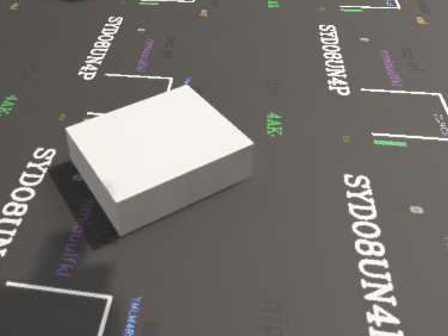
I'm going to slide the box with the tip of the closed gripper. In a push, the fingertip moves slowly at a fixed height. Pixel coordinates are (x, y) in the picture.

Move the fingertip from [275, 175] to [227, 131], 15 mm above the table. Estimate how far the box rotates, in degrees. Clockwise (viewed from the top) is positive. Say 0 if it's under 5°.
-21
